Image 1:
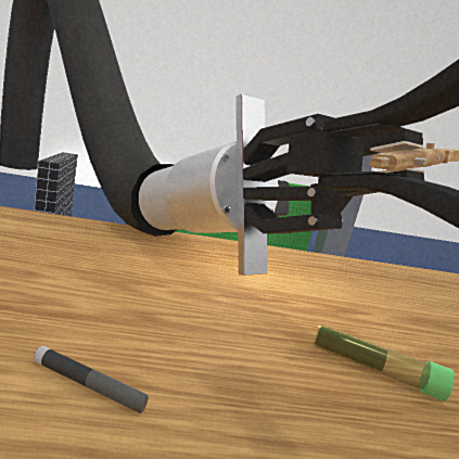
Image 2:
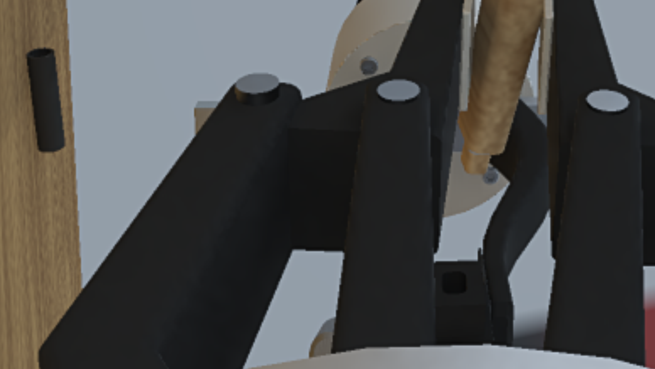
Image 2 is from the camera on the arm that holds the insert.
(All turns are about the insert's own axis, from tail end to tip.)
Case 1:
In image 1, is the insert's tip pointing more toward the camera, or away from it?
toward
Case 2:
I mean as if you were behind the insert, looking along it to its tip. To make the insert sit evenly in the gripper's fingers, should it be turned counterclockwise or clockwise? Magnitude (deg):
17° clockwise
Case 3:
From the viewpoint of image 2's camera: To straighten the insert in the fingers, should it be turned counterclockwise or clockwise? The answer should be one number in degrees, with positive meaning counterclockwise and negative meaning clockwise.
-17
